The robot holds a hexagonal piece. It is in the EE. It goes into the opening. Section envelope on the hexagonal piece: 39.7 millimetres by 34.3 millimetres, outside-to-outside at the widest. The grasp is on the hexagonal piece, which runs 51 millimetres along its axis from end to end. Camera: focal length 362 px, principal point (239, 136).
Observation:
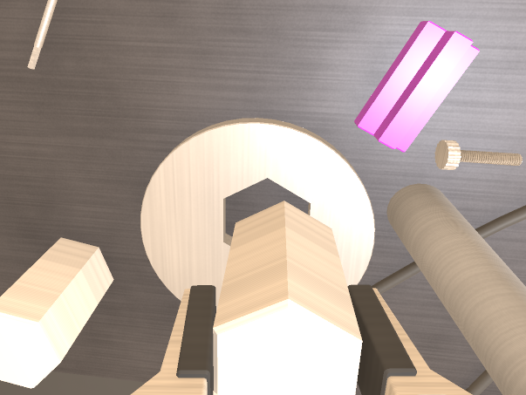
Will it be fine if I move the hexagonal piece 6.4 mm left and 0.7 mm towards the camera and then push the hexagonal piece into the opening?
Yes. It's already straight, so go ahead.

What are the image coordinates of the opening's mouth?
(265, 223)

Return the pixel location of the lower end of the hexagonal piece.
(281, 247)

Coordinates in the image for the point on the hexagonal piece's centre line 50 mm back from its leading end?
(284, 368)

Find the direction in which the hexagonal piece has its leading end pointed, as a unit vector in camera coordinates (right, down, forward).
[0.10, -0.28, 0.95]

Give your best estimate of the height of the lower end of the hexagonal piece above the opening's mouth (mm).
15.8 mm

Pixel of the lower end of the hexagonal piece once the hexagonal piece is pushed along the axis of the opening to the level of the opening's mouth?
(281, 225)

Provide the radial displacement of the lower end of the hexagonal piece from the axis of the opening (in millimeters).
6.4 mm
